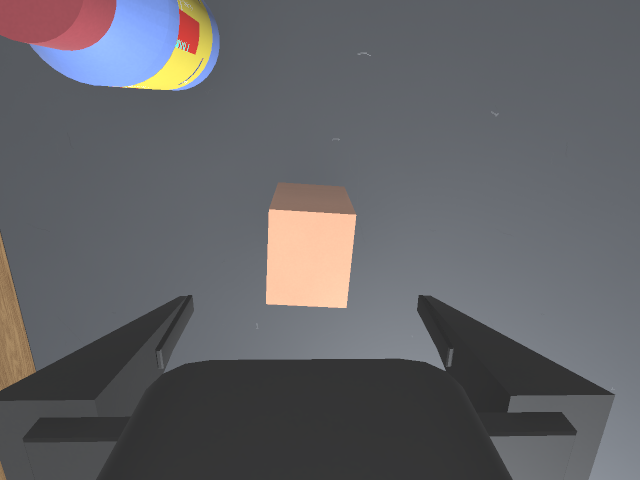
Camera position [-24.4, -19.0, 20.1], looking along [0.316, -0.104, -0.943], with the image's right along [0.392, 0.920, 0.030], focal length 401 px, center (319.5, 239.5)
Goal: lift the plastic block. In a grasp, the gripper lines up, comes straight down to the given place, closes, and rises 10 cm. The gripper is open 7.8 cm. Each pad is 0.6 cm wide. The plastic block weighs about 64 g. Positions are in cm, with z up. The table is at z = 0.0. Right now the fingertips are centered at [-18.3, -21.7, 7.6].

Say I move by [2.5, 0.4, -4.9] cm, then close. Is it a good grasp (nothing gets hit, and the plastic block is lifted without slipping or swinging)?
No.

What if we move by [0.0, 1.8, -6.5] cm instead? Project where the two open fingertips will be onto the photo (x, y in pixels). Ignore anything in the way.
[261, 226] and [418, 226]
